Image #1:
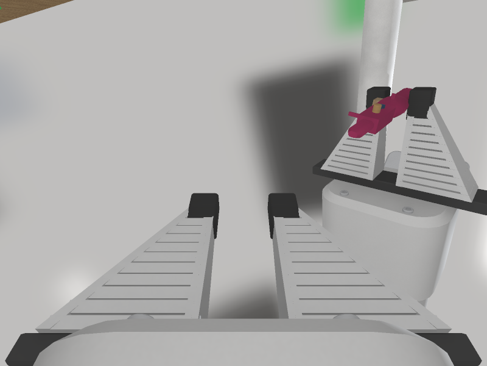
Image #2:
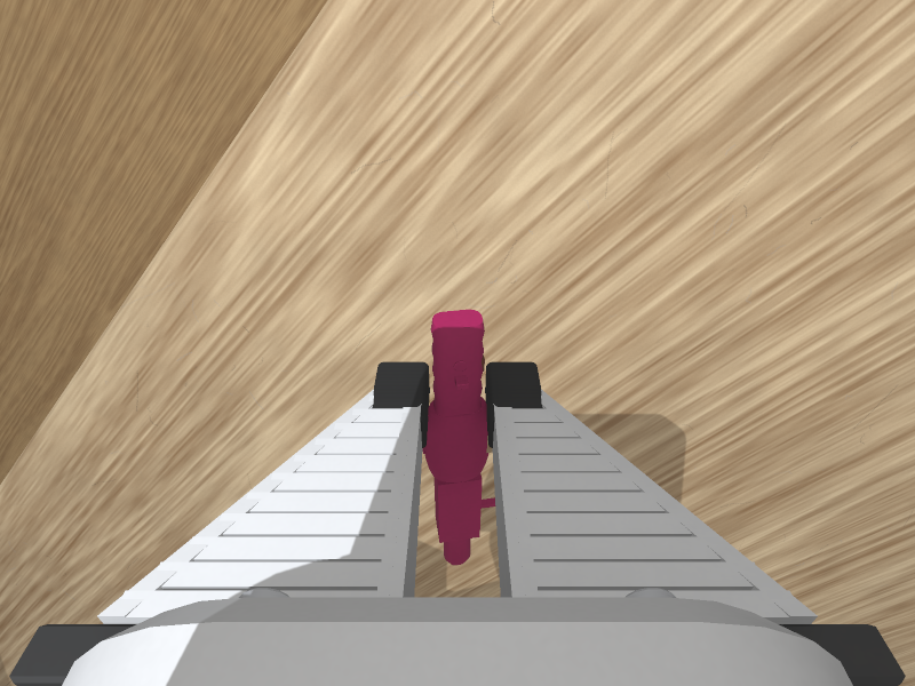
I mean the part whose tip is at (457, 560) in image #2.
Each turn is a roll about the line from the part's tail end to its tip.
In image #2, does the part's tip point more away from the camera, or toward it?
away
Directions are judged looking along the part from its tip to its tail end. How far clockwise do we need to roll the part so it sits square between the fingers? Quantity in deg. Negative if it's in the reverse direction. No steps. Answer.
-10
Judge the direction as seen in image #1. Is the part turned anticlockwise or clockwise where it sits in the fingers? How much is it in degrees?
clockwise, 10 deg
